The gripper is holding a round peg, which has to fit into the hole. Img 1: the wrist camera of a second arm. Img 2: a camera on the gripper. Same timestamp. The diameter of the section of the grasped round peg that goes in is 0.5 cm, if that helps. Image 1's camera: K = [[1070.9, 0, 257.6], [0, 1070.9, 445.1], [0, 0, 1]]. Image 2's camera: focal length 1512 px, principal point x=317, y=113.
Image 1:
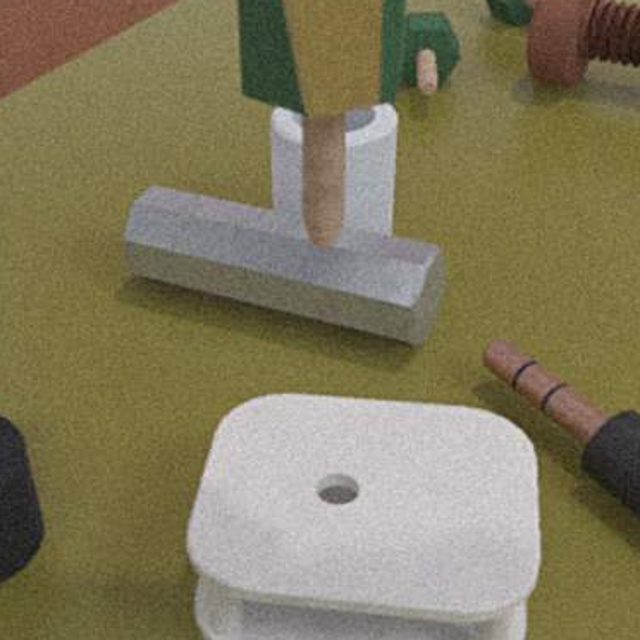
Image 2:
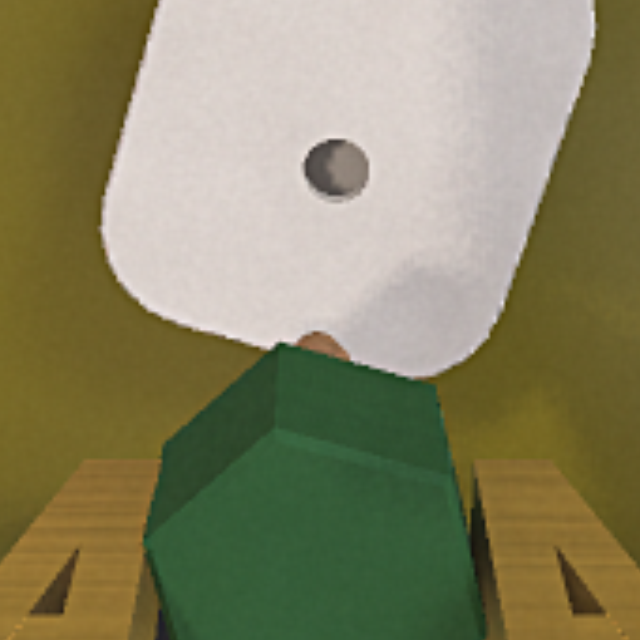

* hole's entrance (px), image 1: x=337, y=489
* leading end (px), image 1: x=323, y=239
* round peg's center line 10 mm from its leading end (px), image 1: x=323, y=162
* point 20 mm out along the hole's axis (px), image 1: x=339, y=380
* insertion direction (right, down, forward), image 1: [0.04, 0.74, 0.67]
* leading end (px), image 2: x=317, y=353
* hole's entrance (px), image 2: x=336, y=171
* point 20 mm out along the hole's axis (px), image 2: x=339, y=236
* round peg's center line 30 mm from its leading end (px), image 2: x=317, y=577
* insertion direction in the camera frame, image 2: [0.00, -0.24, 0.97]
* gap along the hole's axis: 40 mm
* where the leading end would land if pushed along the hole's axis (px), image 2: x=317, y=190
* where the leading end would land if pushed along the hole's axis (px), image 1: x=322, y=481
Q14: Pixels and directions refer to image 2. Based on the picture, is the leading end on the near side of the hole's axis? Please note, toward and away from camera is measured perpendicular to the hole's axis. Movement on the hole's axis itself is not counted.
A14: no
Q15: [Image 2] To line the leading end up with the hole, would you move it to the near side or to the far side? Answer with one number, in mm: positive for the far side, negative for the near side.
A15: -2
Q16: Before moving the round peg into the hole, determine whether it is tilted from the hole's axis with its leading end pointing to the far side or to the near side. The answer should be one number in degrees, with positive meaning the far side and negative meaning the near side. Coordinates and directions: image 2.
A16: 0
